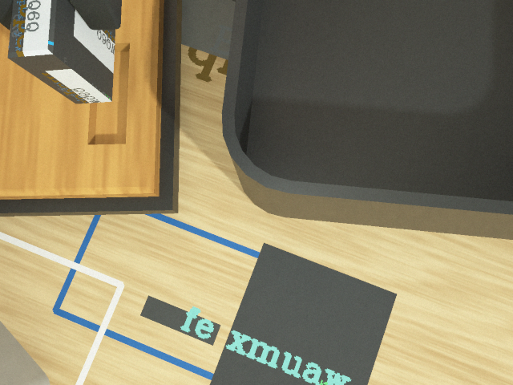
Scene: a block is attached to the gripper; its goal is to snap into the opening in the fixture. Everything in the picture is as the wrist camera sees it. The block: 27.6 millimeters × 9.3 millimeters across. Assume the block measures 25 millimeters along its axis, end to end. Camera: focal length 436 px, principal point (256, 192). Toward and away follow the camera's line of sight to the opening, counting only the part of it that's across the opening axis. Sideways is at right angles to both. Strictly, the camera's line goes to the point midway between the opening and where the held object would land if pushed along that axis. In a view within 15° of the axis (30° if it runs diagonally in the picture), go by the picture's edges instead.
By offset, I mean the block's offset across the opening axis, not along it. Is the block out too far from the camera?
Yes

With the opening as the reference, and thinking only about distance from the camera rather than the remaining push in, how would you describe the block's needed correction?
Closer to the camera

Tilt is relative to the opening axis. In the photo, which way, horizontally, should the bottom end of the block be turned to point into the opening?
Left

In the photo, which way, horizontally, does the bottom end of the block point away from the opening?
Right

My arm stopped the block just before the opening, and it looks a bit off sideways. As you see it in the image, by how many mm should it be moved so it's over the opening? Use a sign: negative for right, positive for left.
+5 mm

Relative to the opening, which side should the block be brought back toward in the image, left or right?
Left
